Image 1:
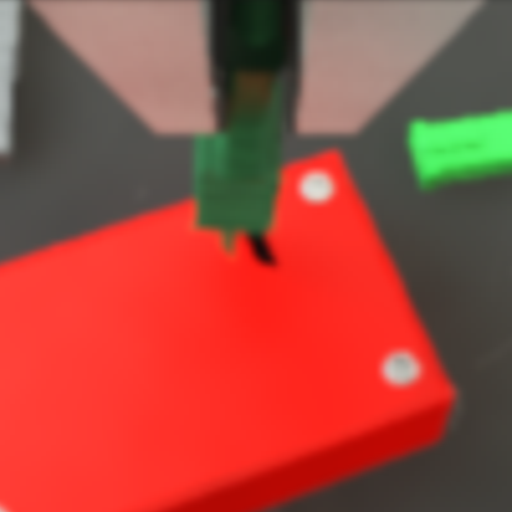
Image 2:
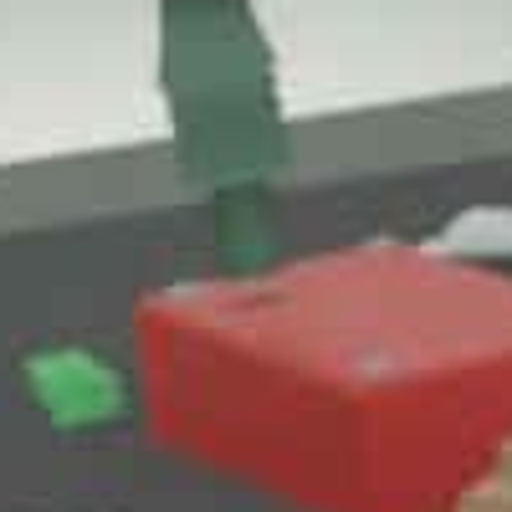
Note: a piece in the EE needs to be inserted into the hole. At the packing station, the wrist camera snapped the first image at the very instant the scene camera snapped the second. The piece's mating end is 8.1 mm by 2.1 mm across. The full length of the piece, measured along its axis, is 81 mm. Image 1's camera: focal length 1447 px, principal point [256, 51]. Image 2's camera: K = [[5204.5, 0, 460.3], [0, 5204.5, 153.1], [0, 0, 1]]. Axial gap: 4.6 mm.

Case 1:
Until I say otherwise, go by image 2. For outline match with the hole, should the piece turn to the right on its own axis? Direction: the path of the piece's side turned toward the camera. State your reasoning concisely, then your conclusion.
Across its tip, its midline runs from [228, 282] to [286, 271]
Matched to the hole, that would run from [230, 283] to [283, 269]
So it's rolled about 21° to the left
Answer: yes
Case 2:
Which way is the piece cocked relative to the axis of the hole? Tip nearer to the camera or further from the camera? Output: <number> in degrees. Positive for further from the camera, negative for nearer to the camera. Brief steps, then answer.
If it were straight, the piece would be seen about 76° from end-on
It's seen about 81° from end-on
Its top leans 81 - 76 = 5° further from the camera, so its tip points nearer to the camera
Answer: -5
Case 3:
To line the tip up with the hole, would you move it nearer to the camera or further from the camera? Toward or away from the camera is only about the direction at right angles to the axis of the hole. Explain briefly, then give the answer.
Image 2: tip at [257, 276], hole at [253, 303]
Image 1: tip at [227, 233], hole at [258, 243]
Let g be the gap along the axis, d the offset away from image 2's camera, and s the offset to the right in image 2
s ≈ 0.9 mm
In image 2 it looks 3.4 mm out along the axis: 0.97 g + 0.24 d = 3.4
In image 1 it looks -4.4 mm across the axis (right is positive): 1.0 d - 0.05 s = -4.4
Solving: g = 4.6 mm, d = -4.4 mm
Answer: further
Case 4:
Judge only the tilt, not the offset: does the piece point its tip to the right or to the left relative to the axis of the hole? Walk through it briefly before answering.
Tip at [257, 276]
30 mm back along its center line: [214, 55]
If it were straight, that would be at [229, 56]
The difference has a component of 15.2 px to the left
At about 7.62 px/mm, that's 15.2 / 7.62 = 2.0 mm
Its top leans asin(2.0 / 30) = 4° that way, so its tip points to the right
Answer: right
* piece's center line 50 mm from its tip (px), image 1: [256, 11]
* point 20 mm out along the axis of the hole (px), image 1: [258, 176]
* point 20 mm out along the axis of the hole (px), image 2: [235, 157]
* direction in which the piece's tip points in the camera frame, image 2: [0.18, 0.97, 0.14]
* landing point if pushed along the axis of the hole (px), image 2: [261, 310]
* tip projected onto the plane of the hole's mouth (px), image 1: [227, 247]
